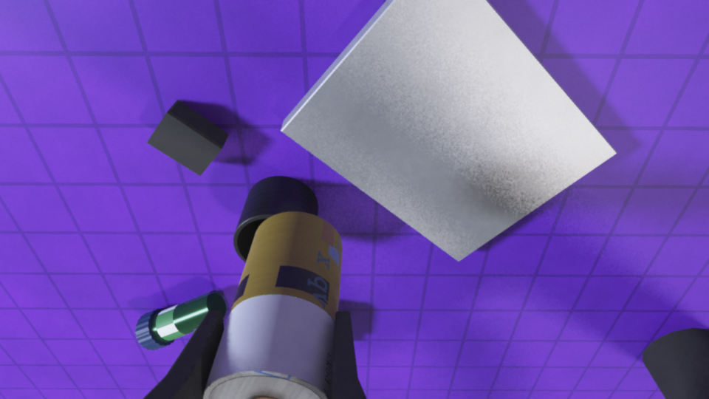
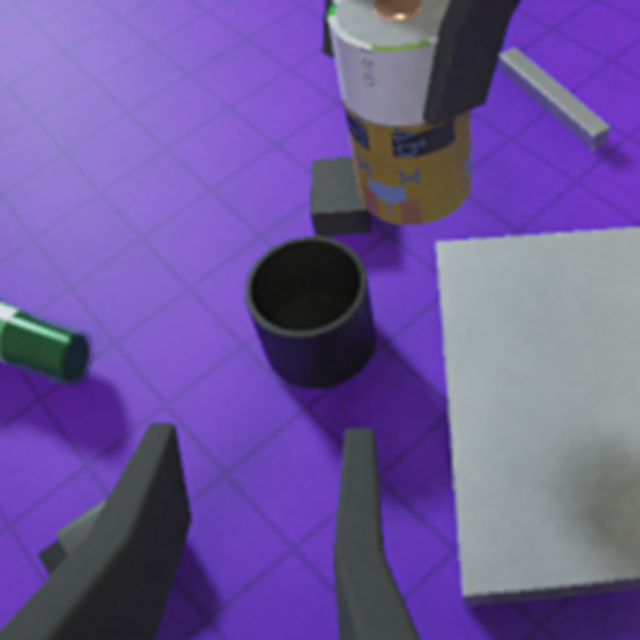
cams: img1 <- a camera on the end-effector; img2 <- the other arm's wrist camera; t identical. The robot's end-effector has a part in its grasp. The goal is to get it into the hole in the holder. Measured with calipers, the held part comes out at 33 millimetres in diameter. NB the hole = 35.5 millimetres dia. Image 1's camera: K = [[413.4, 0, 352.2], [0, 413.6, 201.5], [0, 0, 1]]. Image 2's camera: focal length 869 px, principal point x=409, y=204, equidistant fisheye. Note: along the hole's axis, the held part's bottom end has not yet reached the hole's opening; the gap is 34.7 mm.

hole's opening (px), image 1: x=273, y=246
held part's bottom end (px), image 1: x=298, y=245
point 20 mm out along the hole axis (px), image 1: x=266, y=276
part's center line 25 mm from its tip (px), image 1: x=288, y=297
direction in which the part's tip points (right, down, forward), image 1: [0.03, -0.60, 0.80]
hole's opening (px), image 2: x=305, y=283
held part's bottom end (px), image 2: x=415, y=182
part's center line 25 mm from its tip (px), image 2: x=408, y=118
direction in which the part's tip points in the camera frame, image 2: [0.07, 0.66, 0.74]
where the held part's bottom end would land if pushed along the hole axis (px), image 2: x=420, y=255
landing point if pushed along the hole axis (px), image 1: x=307, y=191
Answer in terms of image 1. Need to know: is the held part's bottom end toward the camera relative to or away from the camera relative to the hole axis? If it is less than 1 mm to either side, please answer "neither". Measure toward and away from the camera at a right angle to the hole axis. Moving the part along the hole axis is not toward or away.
toward
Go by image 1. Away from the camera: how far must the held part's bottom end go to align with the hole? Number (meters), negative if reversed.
0.0362
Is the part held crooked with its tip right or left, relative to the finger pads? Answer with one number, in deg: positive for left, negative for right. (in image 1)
-1
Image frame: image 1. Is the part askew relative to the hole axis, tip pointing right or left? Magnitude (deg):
1° right
